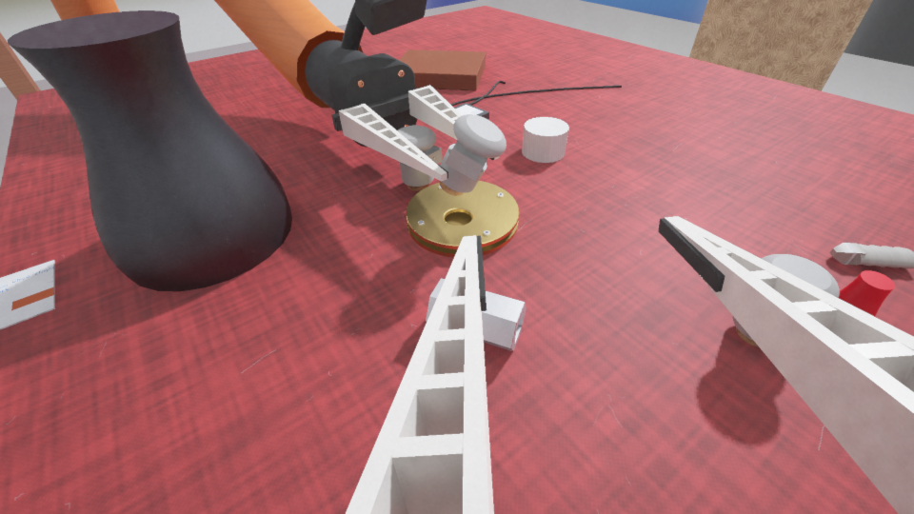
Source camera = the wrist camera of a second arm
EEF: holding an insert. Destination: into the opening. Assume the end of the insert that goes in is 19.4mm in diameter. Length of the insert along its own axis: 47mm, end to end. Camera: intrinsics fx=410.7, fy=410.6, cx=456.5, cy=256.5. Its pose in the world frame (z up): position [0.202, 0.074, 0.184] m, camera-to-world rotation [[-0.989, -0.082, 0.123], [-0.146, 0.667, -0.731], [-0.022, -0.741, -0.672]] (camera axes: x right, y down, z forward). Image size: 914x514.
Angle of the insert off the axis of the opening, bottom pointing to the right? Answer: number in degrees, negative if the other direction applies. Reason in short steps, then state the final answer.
Bottom at (451,186)
30 mm back along its center line: (471,150)
If it were straight, that would be at (449,144)
The difference has a component of 21.7 px to the right
At about 1.65 px/mm, that's 21.7 / 1.65 = 13.2 mm
Its back end leans asin(13.2 / 30) = 26° that way, so its bottom points to the left
So: -26
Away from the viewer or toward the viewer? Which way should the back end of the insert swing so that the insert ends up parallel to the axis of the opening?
Away
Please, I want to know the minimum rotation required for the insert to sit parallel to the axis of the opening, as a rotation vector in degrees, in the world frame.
[1, 27, 0]
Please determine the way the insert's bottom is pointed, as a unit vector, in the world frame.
[0.45, -0.02, -0.89]
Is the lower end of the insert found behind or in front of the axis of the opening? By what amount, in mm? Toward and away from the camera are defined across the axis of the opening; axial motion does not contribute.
2.9 mm in front
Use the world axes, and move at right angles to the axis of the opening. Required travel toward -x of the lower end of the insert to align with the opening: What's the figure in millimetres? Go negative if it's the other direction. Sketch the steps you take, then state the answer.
Move to the right ≈ 4.0 mm, along [-0.99, -0.17, 0.00]
Move away from the viewer ≈ 2.9 mm, along [0.17, -0.99, 0.00]
x: 4.0 × -0.99 + 2.9 × 0.17 = -3.5 mm
So: 3.5
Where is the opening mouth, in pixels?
(458,216)
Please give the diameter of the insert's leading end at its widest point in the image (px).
26
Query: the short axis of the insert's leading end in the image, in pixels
15
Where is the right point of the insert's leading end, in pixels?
(463,190)
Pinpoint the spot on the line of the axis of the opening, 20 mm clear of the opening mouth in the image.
(457,192)
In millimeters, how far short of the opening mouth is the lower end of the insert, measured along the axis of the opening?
26.5 mm
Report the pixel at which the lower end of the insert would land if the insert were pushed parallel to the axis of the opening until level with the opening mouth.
(452,219)
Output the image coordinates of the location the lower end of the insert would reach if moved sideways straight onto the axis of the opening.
(457,184)
